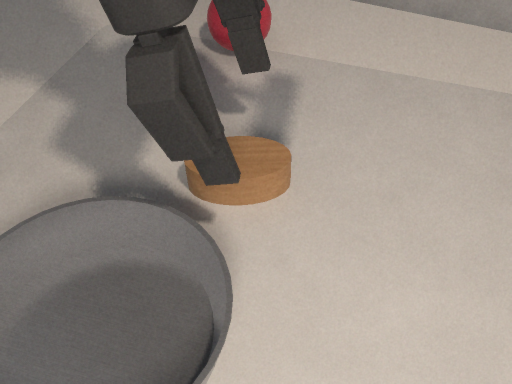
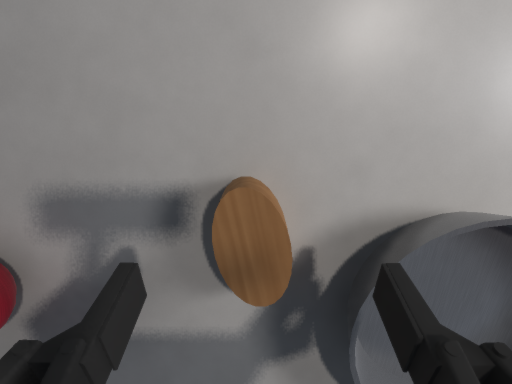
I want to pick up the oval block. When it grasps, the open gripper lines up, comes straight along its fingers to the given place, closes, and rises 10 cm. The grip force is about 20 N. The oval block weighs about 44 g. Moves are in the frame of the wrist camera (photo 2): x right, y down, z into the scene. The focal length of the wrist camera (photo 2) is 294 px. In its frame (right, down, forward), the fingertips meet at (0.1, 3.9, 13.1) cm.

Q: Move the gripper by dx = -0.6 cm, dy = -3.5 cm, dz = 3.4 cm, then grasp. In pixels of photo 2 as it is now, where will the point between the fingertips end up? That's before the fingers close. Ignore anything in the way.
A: (248, 198)

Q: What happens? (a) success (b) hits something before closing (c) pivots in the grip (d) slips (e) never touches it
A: a

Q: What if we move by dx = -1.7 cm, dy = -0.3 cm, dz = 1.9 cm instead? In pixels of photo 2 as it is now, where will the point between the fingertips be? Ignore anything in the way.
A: (225, 262)

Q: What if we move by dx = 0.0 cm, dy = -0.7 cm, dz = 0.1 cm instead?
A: (259, 262)

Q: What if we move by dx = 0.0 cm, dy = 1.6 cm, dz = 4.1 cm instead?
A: (258, 286)

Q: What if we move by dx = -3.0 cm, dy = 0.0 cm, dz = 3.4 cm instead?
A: (205, 261)
